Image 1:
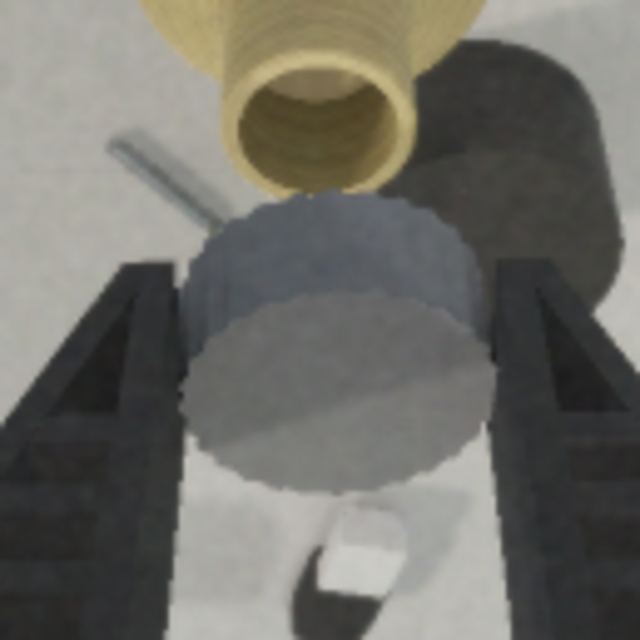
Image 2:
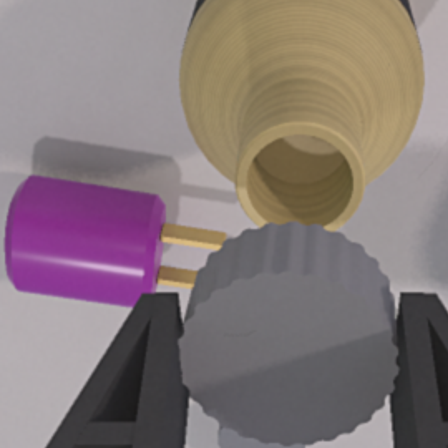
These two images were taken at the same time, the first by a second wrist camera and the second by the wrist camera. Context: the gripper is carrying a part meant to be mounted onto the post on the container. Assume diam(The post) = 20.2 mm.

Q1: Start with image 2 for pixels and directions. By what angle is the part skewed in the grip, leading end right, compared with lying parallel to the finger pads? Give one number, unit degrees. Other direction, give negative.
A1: 3.2
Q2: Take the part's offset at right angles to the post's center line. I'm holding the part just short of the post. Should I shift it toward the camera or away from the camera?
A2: I should shift it toward the camera.
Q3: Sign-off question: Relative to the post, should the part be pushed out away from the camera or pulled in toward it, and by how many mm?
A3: In toward the camera, 3.5 mm
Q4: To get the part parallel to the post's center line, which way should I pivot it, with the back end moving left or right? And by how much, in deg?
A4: Right, 2.2 degrees
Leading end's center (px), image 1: [331, 302]
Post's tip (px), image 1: [318, 132]
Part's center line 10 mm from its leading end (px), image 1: [338, 388]
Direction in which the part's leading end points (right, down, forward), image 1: [-0.05, -0.77, 0.63]
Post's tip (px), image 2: [299, 185]
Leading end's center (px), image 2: [292, 312]
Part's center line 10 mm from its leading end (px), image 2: [288, 359]
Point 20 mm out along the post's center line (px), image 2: [298, 257]
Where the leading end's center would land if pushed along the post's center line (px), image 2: [295, 205]
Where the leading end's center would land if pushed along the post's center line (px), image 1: [325, 105]
